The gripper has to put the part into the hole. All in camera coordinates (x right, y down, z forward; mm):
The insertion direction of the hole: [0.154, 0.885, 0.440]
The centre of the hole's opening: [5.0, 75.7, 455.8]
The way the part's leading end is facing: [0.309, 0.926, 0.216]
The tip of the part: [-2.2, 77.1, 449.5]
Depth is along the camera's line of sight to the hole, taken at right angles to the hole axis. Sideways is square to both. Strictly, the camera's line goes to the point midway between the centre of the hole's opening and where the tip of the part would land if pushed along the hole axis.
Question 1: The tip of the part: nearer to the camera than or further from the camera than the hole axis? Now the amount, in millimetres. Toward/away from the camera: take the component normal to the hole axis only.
5.4 mm nearer

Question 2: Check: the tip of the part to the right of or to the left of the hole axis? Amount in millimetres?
7.5 mm left

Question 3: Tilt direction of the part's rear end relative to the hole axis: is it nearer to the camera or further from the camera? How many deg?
14° further

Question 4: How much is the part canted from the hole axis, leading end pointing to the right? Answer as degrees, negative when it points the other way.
8
